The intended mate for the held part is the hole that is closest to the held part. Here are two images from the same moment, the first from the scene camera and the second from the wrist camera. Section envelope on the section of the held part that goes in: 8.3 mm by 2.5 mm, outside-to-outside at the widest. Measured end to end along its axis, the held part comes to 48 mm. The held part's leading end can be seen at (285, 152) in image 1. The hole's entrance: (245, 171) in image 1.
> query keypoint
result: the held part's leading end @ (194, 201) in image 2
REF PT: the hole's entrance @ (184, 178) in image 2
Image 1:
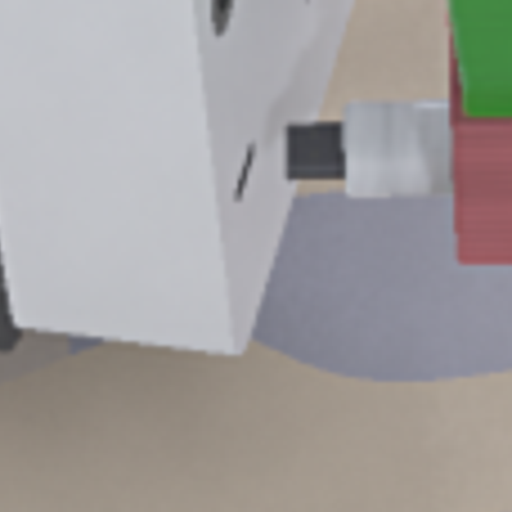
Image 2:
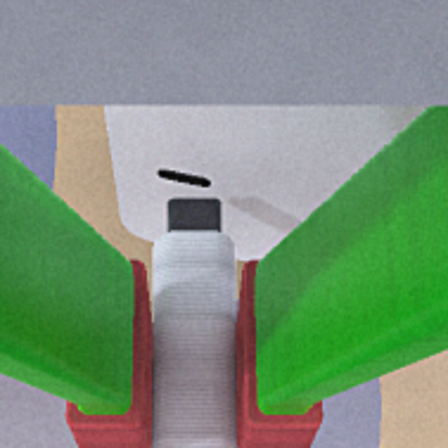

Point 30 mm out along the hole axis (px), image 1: (496, 203)
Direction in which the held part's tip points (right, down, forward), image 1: [-1.00, 0.03, -0.08]
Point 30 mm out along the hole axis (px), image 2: (138, 352)
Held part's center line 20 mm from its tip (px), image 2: (194, 322)
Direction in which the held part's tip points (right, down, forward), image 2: [0.00, -0.96, 0.29]
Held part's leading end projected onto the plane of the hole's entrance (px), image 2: (200, 176)
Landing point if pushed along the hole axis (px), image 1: (249, 147)
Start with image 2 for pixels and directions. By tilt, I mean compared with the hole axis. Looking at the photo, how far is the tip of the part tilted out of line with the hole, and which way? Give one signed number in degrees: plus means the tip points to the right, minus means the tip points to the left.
-13°
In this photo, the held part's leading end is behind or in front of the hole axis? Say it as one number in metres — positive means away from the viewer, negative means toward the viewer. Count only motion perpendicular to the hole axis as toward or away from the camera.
-0.002
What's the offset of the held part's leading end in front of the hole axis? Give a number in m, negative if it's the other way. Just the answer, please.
0.002
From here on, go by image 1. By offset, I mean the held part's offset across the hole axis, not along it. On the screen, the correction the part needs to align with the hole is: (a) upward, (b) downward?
(b) downward
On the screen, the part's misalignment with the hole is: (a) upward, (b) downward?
(a) upward
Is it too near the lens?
No
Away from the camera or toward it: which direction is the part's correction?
Toward the camera.
